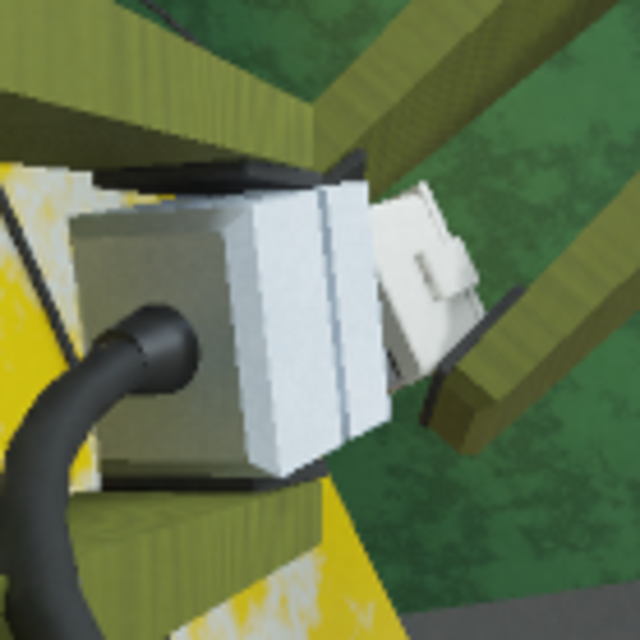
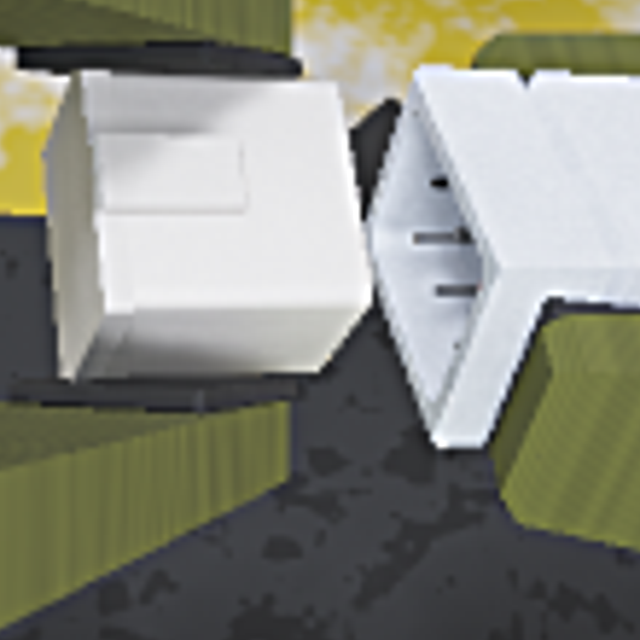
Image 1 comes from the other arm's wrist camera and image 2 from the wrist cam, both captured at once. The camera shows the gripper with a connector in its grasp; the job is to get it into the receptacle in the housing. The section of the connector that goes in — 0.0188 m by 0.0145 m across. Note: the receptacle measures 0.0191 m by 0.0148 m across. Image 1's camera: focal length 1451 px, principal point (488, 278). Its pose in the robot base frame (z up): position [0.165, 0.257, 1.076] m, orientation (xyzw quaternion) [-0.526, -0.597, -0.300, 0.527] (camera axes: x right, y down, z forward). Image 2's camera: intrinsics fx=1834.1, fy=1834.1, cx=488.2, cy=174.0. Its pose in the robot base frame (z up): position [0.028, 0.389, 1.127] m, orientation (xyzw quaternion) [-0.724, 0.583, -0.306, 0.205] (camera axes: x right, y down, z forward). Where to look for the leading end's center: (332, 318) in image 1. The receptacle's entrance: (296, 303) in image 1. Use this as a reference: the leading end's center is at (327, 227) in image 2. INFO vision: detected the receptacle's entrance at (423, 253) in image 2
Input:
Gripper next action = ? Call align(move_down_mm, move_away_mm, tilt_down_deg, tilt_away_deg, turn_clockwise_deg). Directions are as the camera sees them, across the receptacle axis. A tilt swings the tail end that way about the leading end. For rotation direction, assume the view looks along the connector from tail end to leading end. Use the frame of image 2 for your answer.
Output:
align(1.9, -2.0, 0, 0, -21)
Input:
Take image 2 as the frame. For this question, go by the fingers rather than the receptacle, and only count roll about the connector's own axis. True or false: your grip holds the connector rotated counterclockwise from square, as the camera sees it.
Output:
True
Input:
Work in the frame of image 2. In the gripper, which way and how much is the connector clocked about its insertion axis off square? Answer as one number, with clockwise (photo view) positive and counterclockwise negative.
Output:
-27°
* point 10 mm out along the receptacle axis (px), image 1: (341, 288)
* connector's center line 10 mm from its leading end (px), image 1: (374, 302)
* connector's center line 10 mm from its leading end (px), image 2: (200, 226)
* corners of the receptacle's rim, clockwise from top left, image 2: (414, 101), (487, 268), (432, 410), (368, 240)
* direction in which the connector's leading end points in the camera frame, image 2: [0.91, 0.02, 0.42]
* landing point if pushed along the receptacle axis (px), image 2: (413, 228)
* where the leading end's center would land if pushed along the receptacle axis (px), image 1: (300, 330)
